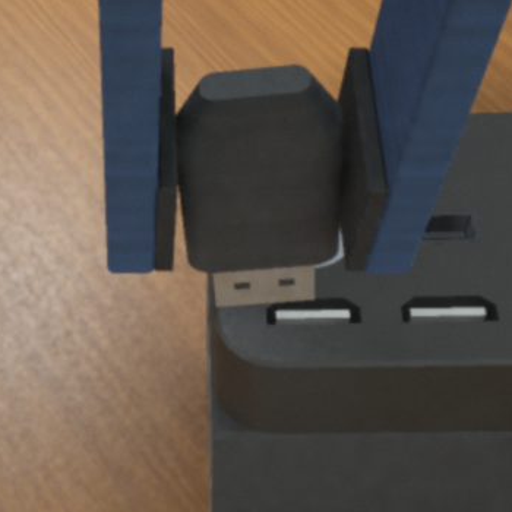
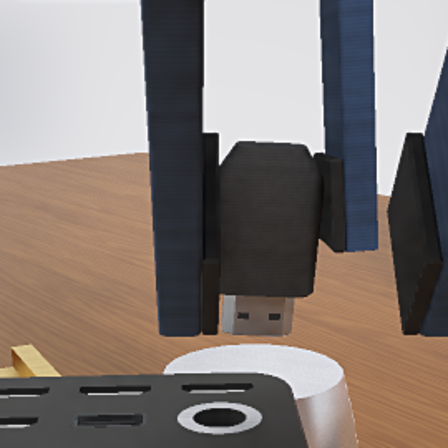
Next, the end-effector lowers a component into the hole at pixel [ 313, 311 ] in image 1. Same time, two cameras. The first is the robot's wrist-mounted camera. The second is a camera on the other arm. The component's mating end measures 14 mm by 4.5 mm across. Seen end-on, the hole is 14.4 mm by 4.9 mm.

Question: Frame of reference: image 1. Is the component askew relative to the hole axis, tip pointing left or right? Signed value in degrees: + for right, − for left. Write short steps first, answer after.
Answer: Tip at [264, 292]
30 mm back along its center line: [256, 129]
If it were straight, that would be at [275, 142]
The difference has a component of 20.2 px left
At about 8.19 px/mm, that's 20.2 / 8.19 = 2.5 mm
Its rear end leans asin(2.5 / 30) = 5° that way, so its tip points right
Final answer: 5

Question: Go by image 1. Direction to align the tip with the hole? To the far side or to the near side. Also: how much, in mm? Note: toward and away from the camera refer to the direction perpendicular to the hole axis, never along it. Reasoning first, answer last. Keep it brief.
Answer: Image 1: tip at [264, 292], hole at [313, 311]
Image 2: tip at [256, 332], hole at [217, 388]
Let g be the gap along the axis, d the offset away from image 1's camera, and s the offset to the right in image 1
s ≈ -7.5 mm
In image 1 it looks 1.7 mm out along the axis: 0.6 g + 0.8 d + 0.03 s = 1.7
In image 2 it looks 11.1 mm out along the axis: 0.94 g - 0.34 d + 0.04 s = 11.1
Solving: g = 10.2 mm, d = -5.3 mm
Final answer: 5.3 mm to the far side

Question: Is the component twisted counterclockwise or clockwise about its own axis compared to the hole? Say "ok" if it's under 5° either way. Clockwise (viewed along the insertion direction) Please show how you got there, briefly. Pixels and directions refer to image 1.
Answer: Across its tip, its midline runs from [215, 296] to [313, 289]
Matched to the hole, that would run from [215, 295] to [313, 289]
So it's rolled about 1° counterclockwise
Final answer: ok

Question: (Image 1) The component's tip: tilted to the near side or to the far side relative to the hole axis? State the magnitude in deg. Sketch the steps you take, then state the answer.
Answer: Tip at [264, 292]
30 mm back along its center line: [256, 129]
If it were straight, that would be at [275, 142]
The difference has a component of 12.9 px to the far side
At about 5.85 px/mm, that's 12.9 / 5.85 = 2.2 mm
Its rear end leans asin(2.2 / 30) = 4° that way, so its tip points to the near side
Final answer: 4° to the near side
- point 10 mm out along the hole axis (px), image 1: [318, 270]
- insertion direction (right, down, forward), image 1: [0.06, 0.56, 0.83]
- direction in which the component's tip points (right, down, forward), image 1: [0.12, 0.62, 0.77]
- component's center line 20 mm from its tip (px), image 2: [264, 235]
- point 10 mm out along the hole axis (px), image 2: [216, 340]
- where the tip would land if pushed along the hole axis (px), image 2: [256, 380]
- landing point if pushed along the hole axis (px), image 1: [261, 333]

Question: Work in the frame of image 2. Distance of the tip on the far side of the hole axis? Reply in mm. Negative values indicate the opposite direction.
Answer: 4.5

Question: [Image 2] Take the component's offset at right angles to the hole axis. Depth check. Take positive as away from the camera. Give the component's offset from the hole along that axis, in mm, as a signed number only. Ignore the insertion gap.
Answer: +4.5
